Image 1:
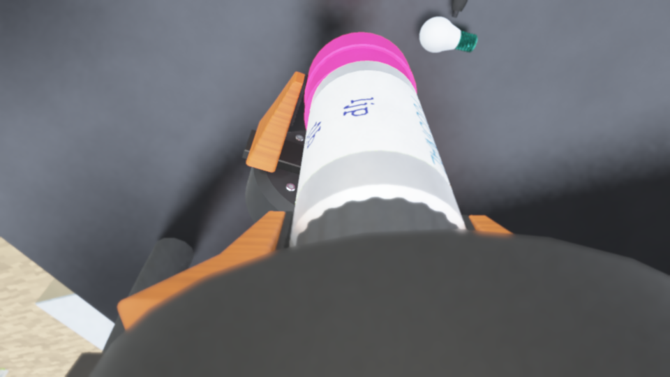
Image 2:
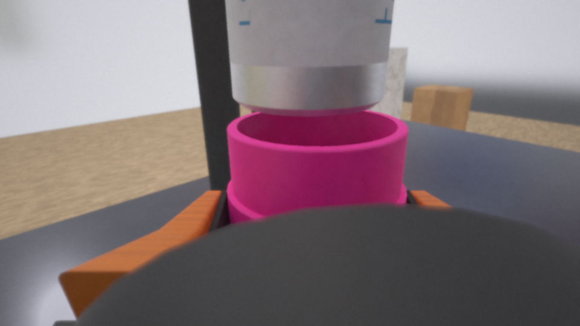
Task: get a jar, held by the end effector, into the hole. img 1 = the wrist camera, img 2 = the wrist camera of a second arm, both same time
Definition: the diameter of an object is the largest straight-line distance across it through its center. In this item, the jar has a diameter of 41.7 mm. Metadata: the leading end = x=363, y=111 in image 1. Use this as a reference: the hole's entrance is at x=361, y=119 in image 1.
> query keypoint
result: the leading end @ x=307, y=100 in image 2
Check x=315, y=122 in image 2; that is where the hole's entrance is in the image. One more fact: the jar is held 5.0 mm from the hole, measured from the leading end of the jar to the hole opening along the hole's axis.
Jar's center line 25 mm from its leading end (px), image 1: x=367, y=146
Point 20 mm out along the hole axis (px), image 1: x=364, y=144
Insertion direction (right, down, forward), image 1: [0.03, -0.60, 0.80]
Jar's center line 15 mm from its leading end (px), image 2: x=308, y=44
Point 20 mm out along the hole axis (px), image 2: x=316, y=44
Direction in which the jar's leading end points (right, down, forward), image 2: [0.01, 0.93, 0.37]
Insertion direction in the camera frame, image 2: [0.02, 0.94, 0.34]
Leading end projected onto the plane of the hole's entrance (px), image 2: x=307, y=117
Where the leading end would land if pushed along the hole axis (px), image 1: x=363, y=106
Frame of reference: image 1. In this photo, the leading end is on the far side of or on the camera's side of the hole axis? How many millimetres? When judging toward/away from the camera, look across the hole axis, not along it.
6.0 mm to the camera's side
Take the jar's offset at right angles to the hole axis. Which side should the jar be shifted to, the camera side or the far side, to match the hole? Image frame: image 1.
The far side, 6.0 mm.
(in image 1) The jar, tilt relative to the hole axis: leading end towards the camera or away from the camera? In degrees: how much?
1° towards
